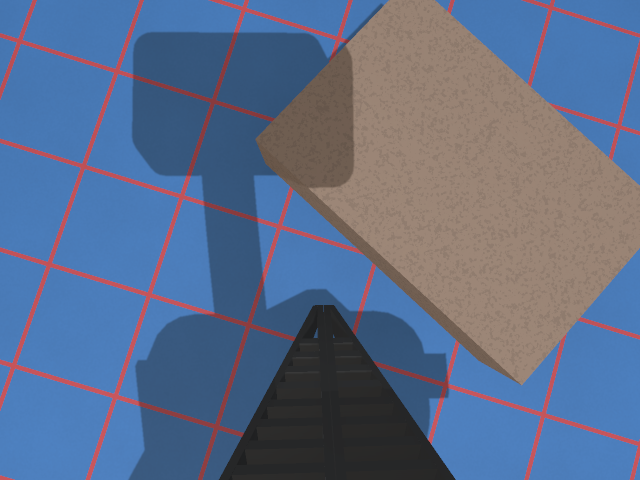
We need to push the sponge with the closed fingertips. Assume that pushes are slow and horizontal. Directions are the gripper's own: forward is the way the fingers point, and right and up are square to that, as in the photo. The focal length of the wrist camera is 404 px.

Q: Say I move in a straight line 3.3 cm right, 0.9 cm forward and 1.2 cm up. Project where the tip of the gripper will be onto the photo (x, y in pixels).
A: [432, 261]

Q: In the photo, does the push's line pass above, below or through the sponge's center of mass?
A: Below it

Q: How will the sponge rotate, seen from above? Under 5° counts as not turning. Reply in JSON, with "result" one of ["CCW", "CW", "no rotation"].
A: {"result": "CCW"}

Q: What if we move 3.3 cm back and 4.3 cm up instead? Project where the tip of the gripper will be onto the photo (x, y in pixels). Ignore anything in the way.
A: [334, 259]
